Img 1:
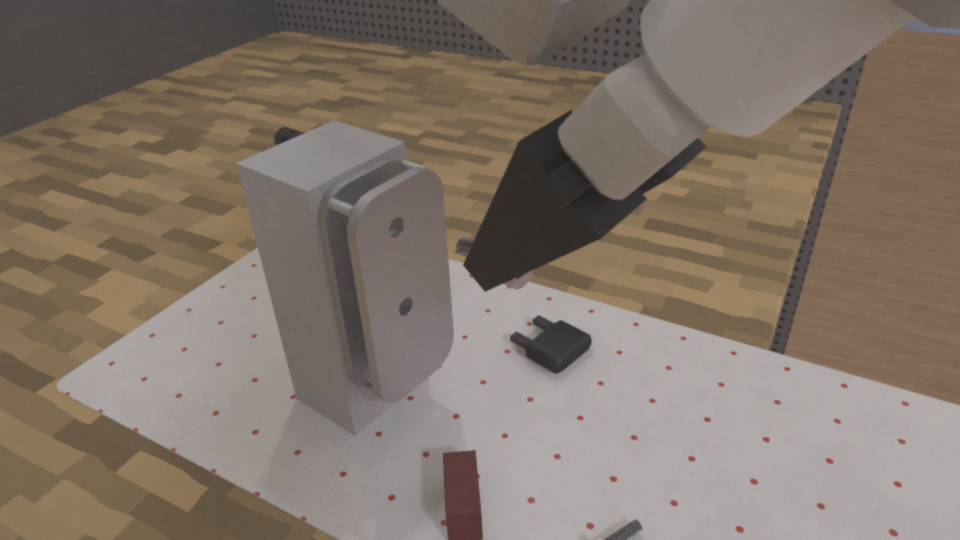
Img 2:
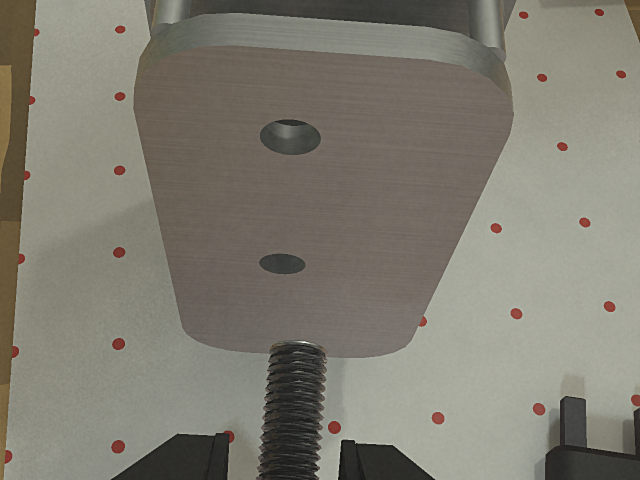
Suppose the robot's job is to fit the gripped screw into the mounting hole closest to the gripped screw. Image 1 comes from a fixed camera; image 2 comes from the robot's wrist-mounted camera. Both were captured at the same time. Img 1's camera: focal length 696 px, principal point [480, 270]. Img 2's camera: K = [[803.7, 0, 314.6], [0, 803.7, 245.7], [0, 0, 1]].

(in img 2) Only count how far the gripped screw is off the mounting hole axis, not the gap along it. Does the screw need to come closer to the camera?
No.
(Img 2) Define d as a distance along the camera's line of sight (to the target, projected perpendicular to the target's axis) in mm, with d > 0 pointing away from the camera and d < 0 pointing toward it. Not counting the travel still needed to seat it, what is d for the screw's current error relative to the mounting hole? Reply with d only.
-1.8
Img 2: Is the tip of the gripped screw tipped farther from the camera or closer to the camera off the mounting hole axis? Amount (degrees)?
closer, 1 degree
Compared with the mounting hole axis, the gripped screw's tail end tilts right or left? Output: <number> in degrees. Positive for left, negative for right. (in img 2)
2
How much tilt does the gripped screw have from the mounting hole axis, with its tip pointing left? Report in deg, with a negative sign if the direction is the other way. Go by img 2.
-2
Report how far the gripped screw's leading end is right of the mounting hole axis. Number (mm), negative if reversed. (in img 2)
2.9
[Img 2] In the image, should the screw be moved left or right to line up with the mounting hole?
Left
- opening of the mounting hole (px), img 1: [396, 227]
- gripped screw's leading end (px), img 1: [461, 244]
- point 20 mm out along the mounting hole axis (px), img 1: [429, 240]
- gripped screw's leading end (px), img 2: [298, 349]
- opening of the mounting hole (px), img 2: [290, 137]
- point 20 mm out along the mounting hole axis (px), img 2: [283, 252]
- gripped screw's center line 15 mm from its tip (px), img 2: [288, 463]
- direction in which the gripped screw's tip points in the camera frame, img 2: [0.07, -0.89, 0.45]
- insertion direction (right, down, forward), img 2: [0.04, -0.89, 0.46]
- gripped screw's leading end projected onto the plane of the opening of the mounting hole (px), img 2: [309, 132]
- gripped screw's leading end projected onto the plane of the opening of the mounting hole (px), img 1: [400, 221]
